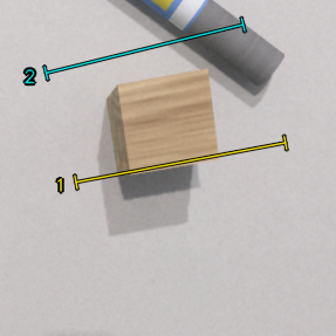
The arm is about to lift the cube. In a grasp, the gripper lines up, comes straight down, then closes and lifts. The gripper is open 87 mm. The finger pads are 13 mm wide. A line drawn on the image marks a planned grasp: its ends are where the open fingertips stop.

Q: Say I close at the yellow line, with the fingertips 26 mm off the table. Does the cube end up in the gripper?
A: Yes
